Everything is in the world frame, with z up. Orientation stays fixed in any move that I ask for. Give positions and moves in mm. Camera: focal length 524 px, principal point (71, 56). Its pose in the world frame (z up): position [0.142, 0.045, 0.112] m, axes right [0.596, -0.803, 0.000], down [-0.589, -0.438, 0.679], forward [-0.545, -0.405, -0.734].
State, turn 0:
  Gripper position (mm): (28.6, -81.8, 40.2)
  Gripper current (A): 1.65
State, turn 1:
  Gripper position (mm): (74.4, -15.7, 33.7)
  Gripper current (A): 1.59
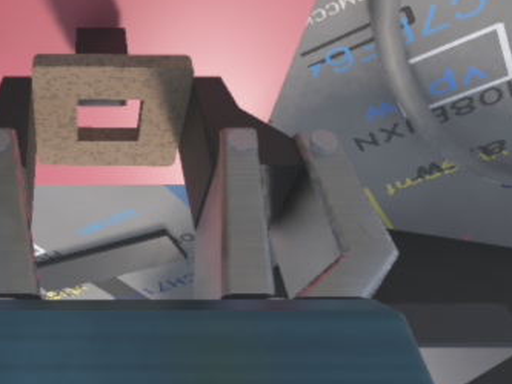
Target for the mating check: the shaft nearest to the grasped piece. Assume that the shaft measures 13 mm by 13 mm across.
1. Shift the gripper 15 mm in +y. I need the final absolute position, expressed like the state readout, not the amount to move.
(74.4, -0.7, 33.7)
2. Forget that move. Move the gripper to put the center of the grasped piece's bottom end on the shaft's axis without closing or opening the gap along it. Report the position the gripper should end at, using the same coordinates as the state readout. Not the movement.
(71.3, -16.8, 33.7)
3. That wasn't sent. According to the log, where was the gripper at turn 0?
(28.6, -81.8, 40.2)
